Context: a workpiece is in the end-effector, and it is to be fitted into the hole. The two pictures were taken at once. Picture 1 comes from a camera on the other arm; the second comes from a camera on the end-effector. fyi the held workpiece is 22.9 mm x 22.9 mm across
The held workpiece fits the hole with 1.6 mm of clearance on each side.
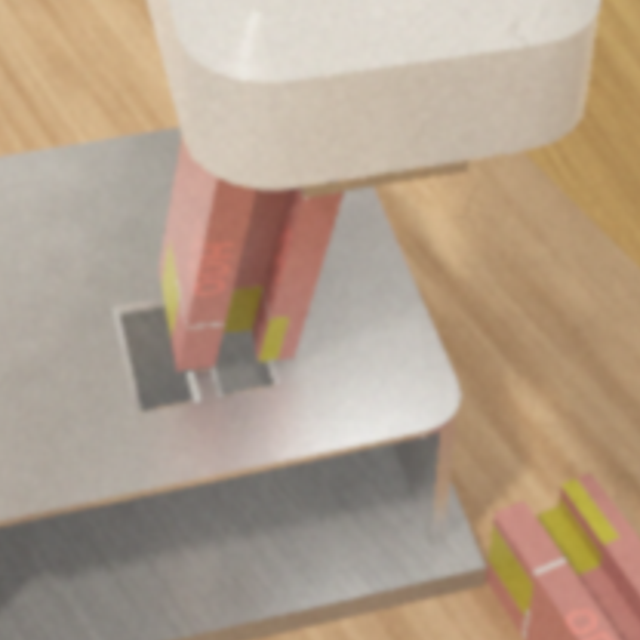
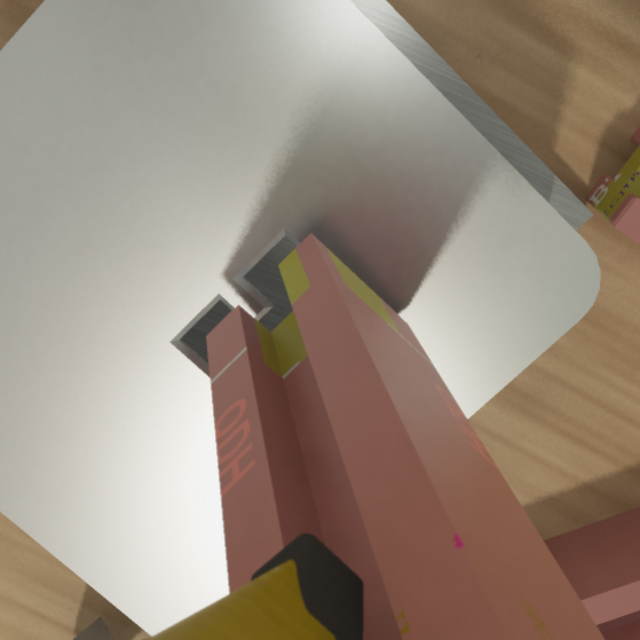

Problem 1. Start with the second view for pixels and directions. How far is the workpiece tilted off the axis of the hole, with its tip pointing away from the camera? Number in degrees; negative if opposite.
0
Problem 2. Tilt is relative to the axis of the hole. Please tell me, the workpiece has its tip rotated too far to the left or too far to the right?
Too far to the left.
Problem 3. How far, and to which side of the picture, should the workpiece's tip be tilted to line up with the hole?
13° to the right
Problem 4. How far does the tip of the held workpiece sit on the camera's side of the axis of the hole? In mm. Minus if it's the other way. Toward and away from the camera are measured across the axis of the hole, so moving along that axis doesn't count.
5.8
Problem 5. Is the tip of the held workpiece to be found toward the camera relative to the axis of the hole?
yes
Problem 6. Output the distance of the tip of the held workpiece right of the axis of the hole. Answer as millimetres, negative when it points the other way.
3.0
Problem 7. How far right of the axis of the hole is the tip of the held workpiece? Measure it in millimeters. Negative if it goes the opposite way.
3.0
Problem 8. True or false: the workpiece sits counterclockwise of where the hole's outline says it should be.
False.
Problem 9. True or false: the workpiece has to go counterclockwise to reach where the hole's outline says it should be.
True.
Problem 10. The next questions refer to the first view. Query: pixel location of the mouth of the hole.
[194, 344]
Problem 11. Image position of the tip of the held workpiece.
[225, 315]
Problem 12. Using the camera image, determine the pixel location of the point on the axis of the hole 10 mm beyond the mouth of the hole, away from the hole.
[192, 310]
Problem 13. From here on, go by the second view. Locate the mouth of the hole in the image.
[287, 342]
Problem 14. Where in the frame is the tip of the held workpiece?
[308, 328]
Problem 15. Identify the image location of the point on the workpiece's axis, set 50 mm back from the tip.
[381, 530]
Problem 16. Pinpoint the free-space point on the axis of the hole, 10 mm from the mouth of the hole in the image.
[281, 367]
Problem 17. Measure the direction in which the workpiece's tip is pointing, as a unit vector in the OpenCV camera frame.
[-0.20, -0.28, 0.94]
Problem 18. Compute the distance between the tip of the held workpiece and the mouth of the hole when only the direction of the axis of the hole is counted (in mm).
6.1 mm
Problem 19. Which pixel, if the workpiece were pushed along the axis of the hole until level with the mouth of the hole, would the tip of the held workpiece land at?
[311, 314]
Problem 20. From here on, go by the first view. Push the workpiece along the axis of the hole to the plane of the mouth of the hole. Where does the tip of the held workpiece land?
[226, 336]
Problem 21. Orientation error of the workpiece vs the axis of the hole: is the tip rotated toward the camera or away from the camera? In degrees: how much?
away, 10°
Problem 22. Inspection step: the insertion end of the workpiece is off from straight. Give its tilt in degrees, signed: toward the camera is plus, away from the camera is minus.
-10°
